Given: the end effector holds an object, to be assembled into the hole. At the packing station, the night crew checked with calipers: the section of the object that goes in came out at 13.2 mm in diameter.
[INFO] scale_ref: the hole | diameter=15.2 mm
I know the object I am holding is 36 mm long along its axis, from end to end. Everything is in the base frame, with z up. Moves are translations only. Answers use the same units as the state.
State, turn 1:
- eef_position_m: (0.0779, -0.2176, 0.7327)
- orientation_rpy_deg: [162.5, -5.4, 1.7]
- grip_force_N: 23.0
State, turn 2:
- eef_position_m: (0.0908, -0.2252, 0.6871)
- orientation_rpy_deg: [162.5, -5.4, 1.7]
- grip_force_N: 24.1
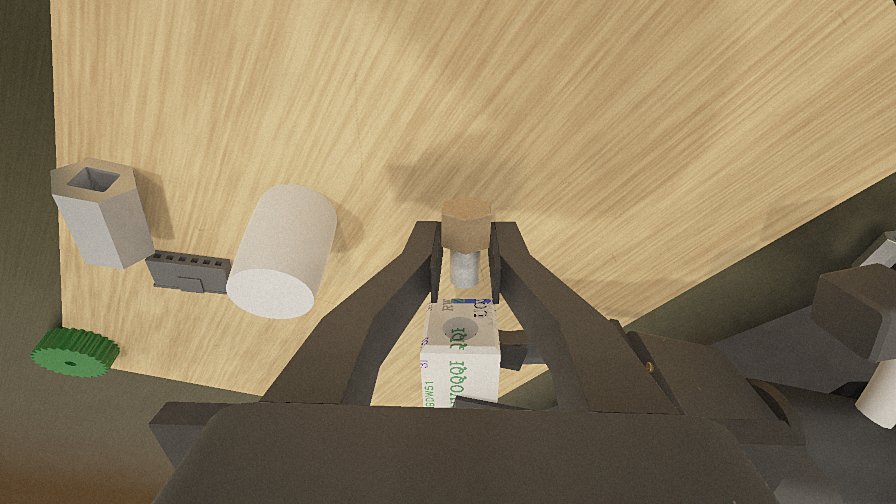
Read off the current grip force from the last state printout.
24.1 N
